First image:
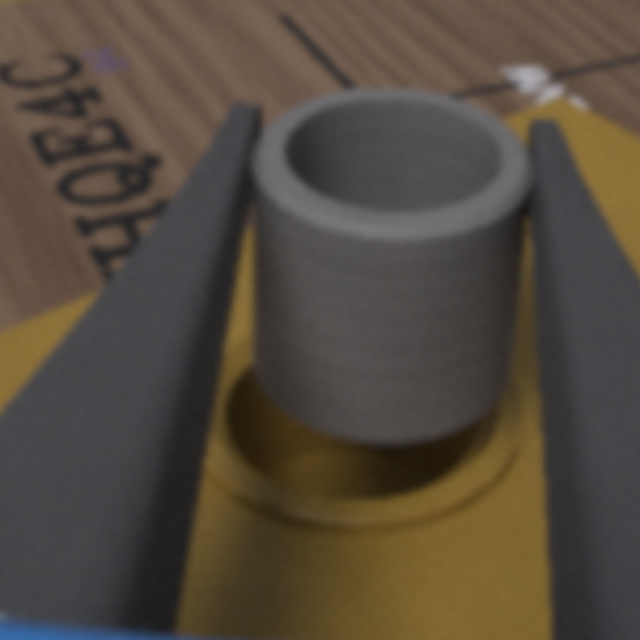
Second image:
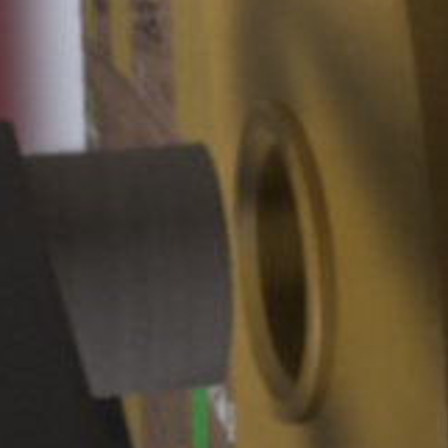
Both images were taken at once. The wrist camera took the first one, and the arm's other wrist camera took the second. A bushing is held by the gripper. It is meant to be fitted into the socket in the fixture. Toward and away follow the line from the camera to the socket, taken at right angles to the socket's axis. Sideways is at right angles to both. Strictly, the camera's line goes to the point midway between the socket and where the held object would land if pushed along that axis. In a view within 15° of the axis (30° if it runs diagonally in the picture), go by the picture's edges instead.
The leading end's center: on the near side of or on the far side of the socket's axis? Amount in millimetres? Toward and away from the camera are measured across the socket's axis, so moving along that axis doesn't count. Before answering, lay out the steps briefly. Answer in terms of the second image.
The second image: leading end at [207, 263], socket at [267, 264]
The first image: leading end at [382, 356], socket at [352, 398]
Let g be the gap along the axis, d the offset away from the second image's camera, and s the offset downward in the second image
s ≈ -0.9 mm
In the second image it looks 6.3 mm out along the axis: 0.97 g + 0.23 d = 6.3
In the first image it looks 2.8 mm across the axis (right is positive): -0.71 d - 0.7 s = 2.8
Solving: g = 7.2 mm, d = -3.1 mm
So: near side, 3.1 mm
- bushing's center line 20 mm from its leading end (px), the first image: [391, 193]
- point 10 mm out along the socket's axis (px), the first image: [356, 324]
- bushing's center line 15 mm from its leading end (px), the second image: [62, 275]
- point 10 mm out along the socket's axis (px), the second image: [176, 275]
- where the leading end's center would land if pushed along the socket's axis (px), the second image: [273, 255]
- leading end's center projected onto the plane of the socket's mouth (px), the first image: [378, 408]
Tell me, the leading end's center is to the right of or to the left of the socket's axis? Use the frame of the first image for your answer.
right
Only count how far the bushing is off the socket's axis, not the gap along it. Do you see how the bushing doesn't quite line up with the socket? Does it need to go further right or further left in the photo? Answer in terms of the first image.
It needs to go further left.
